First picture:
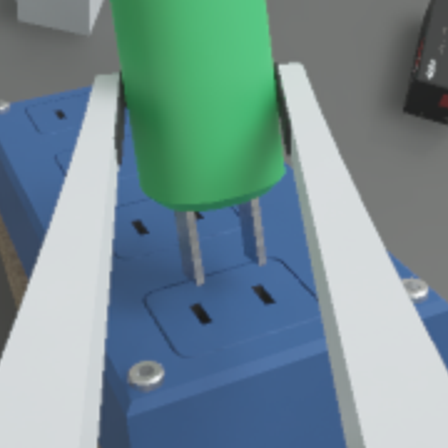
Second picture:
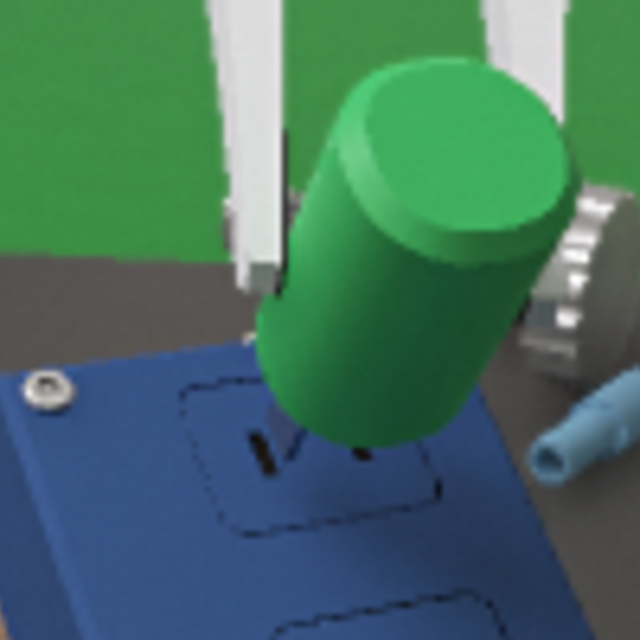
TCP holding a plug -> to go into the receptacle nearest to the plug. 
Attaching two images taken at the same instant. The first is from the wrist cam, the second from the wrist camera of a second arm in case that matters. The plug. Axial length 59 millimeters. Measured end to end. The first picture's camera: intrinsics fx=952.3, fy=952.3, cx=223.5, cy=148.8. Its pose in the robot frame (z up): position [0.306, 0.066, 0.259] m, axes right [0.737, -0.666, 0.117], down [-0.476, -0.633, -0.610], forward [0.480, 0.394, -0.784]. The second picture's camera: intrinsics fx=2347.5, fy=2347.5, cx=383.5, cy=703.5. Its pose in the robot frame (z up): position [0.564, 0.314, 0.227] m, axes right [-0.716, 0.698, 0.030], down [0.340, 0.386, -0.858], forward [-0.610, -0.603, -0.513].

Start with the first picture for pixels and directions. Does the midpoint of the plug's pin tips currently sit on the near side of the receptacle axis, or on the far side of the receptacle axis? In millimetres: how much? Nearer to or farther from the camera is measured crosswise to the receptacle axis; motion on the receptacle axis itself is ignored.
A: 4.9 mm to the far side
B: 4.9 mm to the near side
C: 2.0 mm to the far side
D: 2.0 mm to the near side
C

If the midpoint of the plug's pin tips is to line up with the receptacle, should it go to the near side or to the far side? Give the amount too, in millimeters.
Near side, 2.0 mm

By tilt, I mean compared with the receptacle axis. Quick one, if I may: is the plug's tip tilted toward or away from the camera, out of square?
Toward

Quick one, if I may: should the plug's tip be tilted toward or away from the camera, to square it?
Away

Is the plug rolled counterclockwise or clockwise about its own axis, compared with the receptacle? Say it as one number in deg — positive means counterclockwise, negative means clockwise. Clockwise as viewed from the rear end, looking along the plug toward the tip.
4

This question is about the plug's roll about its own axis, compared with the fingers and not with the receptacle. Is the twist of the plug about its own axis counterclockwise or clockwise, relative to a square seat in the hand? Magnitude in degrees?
Counterclockwise, 23°

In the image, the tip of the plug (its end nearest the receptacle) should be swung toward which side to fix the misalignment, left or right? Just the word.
left

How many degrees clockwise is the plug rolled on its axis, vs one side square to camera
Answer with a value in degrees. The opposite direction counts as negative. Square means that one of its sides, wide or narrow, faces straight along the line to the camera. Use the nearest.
-22

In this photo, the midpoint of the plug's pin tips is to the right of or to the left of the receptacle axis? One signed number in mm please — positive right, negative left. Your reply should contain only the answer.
-0.8

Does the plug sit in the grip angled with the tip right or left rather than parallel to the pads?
Right

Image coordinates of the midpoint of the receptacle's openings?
(232, 304)

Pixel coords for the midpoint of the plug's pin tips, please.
(225, 270)

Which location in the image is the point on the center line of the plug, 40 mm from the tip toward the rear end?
(196, 60)

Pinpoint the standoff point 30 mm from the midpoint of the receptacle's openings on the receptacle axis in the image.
(219, 159)

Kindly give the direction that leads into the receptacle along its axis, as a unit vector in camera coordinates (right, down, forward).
[0.08, 0.90, 0.42]

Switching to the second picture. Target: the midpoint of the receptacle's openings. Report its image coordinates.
(309, 446)

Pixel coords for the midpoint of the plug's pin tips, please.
(325, 430)

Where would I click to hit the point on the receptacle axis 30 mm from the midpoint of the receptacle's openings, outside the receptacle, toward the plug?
(361, 288)

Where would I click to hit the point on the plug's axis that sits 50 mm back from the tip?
(441, 197)

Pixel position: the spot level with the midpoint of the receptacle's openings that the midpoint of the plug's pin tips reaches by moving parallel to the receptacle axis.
(315, 460)

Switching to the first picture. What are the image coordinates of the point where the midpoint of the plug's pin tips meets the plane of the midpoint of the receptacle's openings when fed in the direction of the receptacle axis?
(227, 298)
